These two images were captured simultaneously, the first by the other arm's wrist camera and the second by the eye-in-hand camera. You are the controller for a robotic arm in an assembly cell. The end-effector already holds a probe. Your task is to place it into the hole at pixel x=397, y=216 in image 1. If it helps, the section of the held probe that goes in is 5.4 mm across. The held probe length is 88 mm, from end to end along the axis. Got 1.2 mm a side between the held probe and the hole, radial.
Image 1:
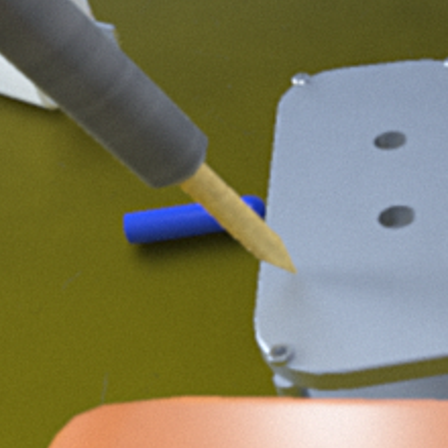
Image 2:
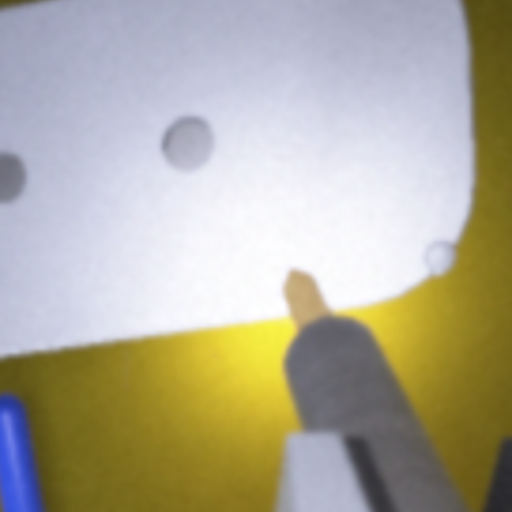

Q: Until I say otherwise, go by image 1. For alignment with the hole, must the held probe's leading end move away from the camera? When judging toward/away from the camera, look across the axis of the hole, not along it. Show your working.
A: Leading end at [295, 272], hole at [397, 216]
Gap along the axis ≈ 0.3 mm
Pushed straight in, it lands at [295, 273]
Its miss has a component of 33.9 px towards the camera
Scale that way ≈ 3.14 px/mm
Offset = 33.9 / 3.14 = 10.8 mm
Answer: yes

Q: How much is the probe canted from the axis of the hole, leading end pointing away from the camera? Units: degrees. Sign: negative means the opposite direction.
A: +4

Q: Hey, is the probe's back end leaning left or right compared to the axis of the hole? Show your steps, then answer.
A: Leading end at [295, 272]
50 mm back along its center line: [98, 86]
If it were straight, that would be at [226, 30]
The difference has a component of 137.0 px left
At about 7.08 px/mm, that's 137.0 / 7.08 = 19.4 mm
Its back end leans asin(19.4 / 50) = 23° that way, so its leading end points right
Answer: left
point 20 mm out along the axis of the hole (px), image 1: [382, 134]
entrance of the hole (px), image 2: [188, 144]
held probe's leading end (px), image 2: [291, 268]
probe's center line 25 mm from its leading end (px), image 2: [319, 334]
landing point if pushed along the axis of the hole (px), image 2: [291, 268]

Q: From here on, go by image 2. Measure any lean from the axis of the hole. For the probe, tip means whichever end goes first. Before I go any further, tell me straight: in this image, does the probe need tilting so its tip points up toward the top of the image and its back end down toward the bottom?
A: No

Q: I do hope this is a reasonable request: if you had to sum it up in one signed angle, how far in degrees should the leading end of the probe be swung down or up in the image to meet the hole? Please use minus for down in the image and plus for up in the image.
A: -21°
